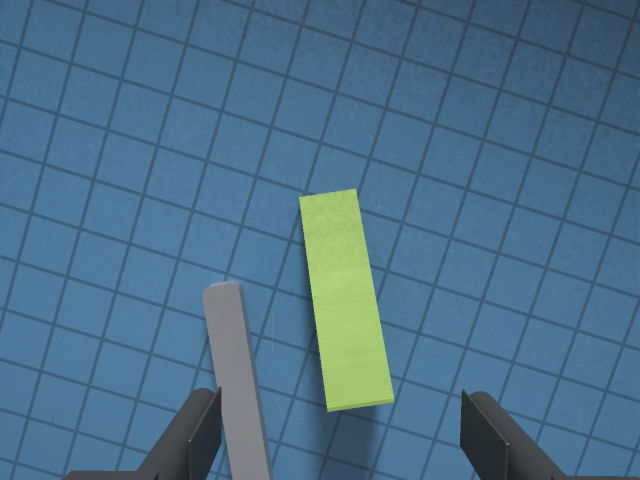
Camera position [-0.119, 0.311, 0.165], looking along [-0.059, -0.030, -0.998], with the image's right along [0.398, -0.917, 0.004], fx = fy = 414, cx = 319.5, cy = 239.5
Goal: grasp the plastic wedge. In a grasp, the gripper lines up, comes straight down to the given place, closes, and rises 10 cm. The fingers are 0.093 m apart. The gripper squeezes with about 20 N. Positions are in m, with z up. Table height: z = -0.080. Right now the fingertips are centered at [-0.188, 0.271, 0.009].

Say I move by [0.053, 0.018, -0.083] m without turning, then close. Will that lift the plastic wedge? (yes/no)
yes

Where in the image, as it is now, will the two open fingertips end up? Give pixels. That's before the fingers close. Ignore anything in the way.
[261, 251] and [421, 253]

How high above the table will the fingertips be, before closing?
0.006 m

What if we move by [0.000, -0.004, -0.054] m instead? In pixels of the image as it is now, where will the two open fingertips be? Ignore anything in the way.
[253, 366] and [432, 368]

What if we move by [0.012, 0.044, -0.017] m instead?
[147, 329] and [365, 331]

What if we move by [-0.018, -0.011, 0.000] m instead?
[228, 466] and [465, 469]
